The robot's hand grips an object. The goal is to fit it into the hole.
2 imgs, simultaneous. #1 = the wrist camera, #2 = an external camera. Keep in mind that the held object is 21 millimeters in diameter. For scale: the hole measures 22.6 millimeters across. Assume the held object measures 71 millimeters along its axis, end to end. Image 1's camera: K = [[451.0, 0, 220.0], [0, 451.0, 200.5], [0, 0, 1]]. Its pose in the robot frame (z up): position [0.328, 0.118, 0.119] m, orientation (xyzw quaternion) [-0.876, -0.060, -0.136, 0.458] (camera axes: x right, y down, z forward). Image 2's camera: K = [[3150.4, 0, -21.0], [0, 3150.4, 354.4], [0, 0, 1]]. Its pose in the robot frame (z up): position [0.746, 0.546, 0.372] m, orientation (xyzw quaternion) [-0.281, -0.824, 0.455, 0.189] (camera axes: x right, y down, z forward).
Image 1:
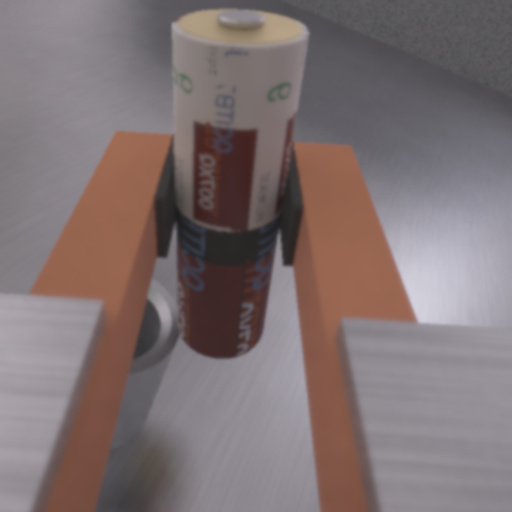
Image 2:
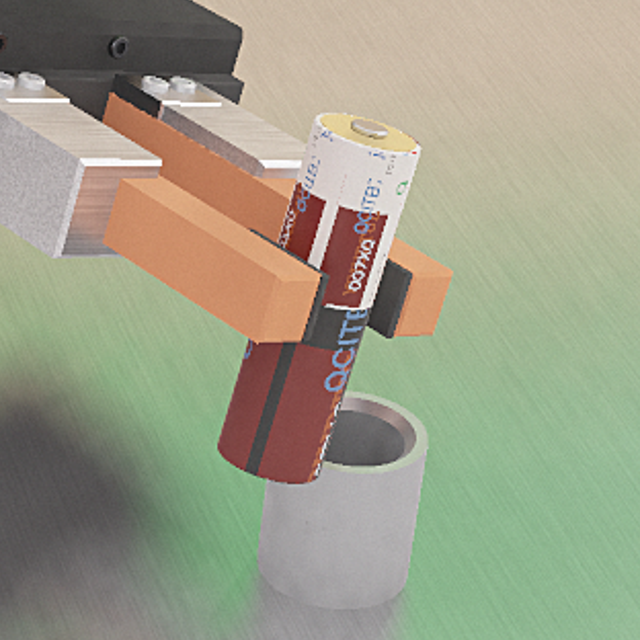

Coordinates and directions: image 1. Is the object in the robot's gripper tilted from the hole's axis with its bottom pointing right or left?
Right
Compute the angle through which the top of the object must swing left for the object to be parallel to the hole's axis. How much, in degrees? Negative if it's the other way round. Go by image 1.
-14.2
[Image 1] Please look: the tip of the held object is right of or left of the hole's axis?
Right
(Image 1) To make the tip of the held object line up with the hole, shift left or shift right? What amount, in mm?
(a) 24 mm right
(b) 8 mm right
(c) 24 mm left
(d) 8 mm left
c
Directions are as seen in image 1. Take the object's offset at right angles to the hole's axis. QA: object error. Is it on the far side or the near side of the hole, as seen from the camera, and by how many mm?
Far side, 6 mm
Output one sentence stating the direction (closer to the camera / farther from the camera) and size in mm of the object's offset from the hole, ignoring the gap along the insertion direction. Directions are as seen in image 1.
The object is 6 mm farther from the camera.
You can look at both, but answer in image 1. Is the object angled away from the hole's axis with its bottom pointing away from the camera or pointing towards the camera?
Away
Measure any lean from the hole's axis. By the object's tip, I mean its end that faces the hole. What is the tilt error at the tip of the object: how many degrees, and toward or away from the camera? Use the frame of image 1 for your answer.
3.6° away from the camera
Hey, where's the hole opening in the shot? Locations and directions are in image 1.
(115, 314)
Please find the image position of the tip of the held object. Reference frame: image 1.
(220, 323)
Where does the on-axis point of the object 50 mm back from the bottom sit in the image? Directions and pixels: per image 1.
(232, 140)
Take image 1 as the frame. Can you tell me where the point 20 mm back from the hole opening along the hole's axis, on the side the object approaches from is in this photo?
(131, 253)
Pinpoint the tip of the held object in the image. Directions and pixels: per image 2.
(267, 461)
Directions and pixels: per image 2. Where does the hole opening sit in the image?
(350, 431)
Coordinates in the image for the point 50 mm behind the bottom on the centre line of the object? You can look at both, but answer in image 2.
(338, 228)
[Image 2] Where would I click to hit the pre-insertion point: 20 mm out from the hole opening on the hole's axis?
(362, 346)
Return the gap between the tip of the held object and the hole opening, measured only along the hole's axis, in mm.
3 mm
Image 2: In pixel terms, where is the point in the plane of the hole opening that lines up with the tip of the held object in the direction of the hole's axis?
(266, 472)
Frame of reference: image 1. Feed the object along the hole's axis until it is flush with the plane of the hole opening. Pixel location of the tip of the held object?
(217, 329)
